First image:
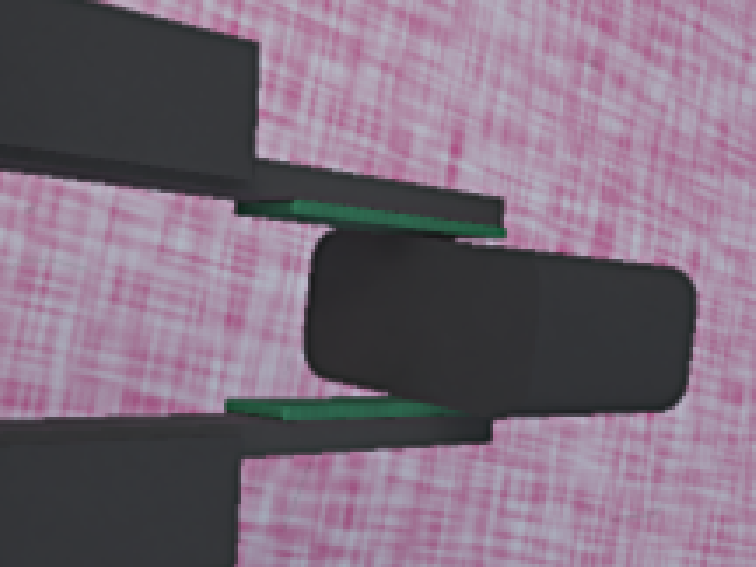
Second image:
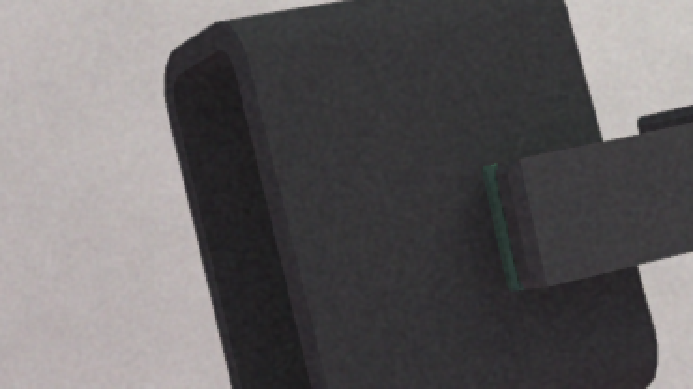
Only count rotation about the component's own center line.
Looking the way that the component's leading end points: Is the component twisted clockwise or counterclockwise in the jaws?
Clockwise
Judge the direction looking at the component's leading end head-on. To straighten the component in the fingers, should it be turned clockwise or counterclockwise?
Clockwise
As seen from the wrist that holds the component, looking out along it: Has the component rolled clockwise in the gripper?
Yes
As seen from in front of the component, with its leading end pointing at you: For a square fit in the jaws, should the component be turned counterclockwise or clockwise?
Clockwise
